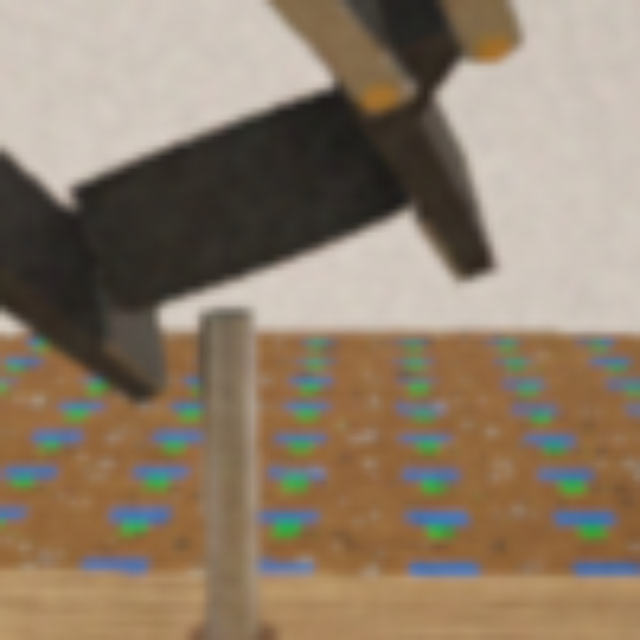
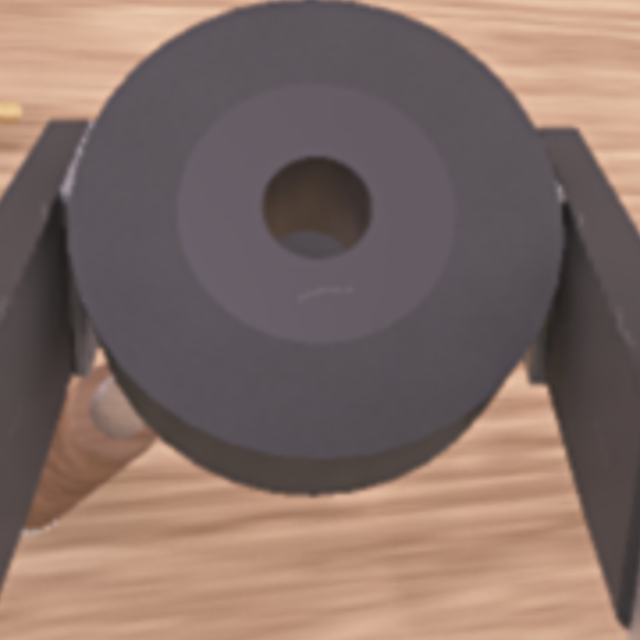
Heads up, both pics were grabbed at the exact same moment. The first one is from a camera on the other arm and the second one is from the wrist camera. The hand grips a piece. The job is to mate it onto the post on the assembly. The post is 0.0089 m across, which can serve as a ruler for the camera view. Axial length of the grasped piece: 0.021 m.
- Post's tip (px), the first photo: (226,312)
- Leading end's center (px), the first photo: (268,257)
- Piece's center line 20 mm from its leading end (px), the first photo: (221,135)
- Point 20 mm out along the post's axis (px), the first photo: (222,183)
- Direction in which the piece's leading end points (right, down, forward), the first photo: [0.36, 0.92, 0.17]
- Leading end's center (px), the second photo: (308,276)
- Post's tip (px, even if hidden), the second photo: (230,303)
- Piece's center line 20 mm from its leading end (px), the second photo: (316,210)
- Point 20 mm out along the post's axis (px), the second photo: (292,245)
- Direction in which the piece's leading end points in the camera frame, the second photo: [-0.04, 0.46, 0.89]
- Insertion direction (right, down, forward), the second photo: [-0.37, 0.44, 0.82]
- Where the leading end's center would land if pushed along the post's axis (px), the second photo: (281,299)
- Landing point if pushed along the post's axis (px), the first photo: (269,311)
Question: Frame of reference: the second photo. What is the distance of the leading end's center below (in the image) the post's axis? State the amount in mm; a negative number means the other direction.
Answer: -1.4
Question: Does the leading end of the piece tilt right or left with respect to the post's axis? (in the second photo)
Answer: Right
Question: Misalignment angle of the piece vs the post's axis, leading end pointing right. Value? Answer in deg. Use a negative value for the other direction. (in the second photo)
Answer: 20
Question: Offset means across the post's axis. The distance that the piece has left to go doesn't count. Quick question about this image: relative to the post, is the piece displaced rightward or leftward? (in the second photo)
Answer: It's displaced rightward.
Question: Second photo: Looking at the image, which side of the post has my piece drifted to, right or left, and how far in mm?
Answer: Right, 6.5 mm
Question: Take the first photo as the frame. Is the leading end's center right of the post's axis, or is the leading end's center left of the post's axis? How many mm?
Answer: Right, 6.7 mm
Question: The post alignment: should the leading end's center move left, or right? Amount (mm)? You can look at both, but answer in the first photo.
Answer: Left, 6.7 mm
